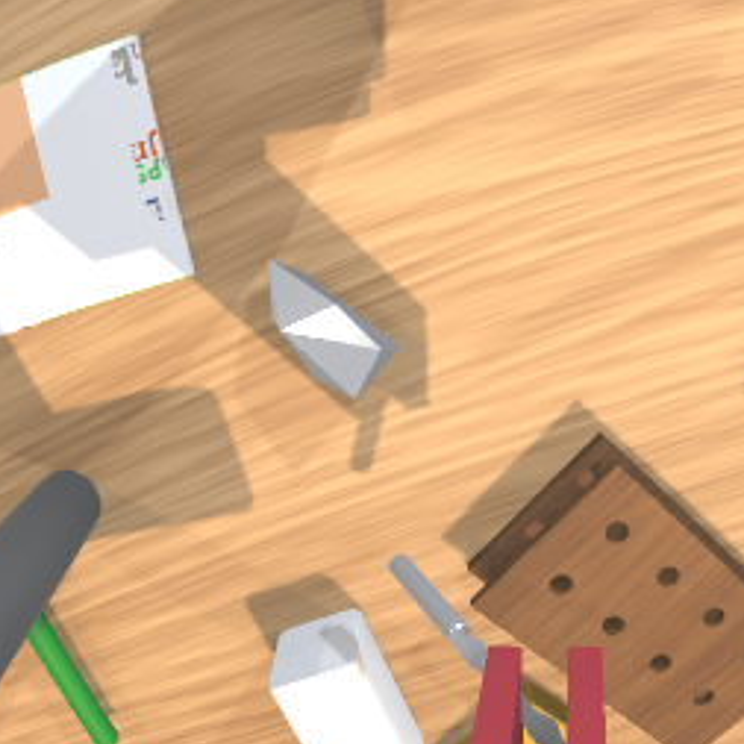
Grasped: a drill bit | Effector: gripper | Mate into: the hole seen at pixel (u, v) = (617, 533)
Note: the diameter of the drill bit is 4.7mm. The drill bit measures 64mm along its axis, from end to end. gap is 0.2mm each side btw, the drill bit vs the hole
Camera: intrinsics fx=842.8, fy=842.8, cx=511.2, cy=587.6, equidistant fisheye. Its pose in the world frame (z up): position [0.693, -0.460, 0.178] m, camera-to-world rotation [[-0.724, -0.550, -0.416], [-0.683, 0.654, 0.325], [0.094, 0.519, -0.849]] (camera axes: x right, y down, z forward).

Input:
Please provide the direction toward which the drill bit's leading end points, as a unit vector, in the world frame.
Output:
[0.31, 0.26, -0.91]
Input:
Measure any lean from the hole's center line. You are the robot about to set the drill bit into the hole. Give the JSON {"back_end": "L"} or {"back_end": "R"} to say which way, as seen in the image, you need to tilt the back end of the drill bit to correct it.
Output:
{"back_end": "L"}
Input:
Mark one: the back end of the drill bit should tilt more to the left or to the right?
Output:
left
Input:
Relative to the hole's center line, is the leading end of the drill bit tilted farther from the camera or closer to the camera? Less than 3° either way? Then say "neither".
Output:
closer
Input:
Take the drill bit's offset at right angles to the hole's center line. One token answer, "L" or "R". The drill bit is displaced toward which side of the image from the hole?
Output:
L
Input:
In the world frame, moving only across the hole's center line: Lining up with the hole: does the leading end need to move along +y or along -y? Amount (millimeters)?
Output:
-y, 33.1 mm
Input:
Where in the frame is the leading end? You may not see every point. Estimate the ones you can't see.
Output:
(398, 563)
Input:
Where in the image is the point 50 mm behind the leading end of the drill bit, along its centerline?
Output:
(519, 702)
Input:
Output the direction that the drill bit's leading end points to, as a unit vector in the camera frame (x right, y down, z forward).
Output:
[-0.49, -0.47, 0.73]
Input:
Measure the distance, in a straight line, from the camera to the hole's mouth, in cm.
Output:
18.4 cm
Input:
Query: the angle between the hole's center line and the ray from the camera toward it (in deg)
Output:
30°
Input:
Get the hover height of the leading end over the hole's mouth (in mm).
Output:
7.2 mm
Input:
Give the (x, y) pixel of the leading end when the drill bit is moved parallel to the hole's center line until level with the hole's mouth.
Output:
(398, 546)
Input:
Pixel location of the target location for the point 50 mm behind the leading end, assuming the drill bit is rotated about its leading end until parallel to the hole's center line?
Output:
(392, 721)
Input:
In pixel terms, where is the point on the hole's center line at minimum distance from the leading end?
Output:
(623, 548)
